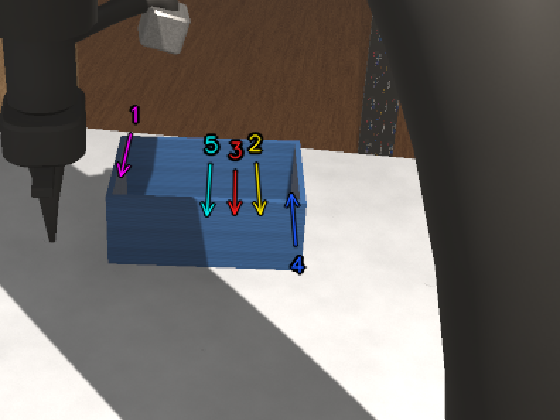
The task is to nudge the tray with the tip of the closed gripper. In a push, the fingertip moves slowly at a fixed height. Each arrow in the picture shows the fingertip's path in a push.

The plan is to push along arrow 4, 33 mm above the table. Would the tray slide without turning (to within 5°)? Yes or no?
No
